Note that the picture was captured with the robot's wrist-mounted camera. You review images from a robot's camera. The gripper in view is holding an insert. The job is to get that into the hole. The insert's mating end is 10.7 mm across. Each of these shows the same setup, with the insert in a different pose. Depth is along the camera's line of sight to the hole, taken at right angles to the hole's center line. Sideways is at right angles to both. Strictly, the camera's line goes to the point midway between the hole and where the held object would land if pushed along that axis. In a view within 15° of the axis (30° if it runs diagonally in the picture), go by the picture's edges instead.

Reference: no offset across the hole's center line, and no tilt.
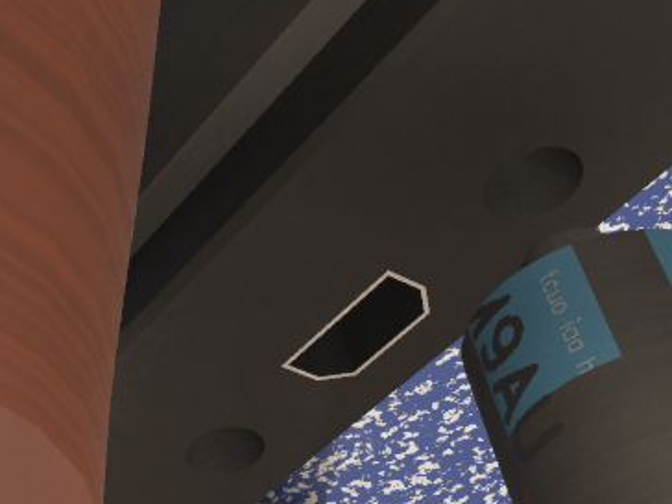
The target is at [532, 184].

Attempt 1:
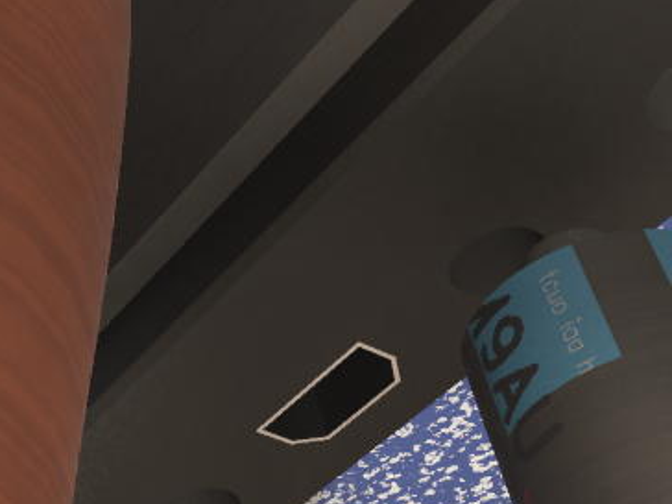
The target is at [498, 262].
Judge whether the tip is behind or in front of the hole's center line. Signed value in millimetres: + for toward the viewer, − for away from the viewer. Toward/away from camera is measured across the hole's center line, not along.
5.1
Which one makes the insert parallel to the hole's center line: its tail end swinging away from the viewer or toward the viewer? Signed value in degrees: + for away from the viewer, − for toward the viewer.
0
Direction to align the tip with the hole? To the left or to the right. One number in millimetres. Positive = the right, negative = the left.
-7.1

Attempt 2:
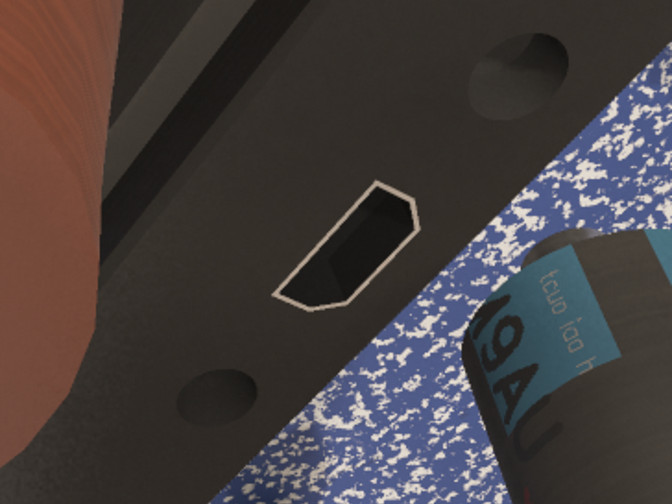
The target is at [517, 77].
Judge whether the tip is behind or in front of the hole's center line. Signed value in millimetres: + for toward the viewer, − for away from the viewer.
-10.5
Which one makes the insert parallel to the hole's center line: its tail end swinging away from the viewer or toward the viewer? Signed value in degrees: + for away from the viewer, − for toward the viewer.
-3
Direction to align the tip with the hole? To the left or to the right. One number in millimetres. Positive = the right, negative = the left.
6.1
